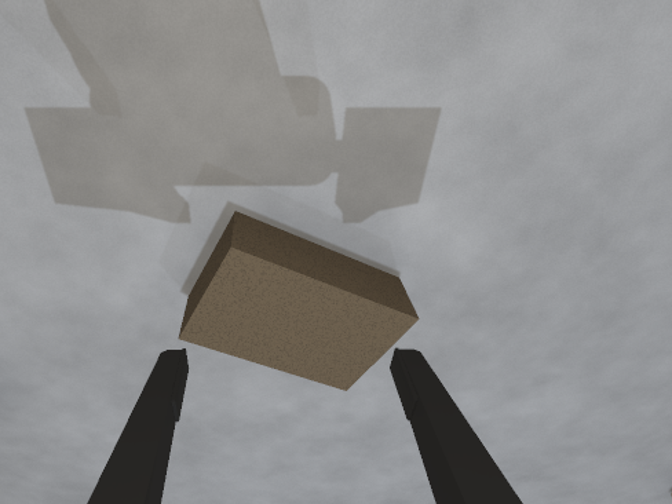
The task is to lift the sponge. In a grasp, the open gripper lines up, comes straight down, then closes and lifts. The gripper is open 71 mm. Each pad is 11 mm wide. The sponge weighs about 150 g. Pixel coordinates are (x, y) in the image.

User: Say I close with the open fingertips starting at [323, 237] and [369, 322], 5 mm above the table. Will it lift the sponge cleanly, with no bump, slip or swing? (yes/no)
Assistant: no
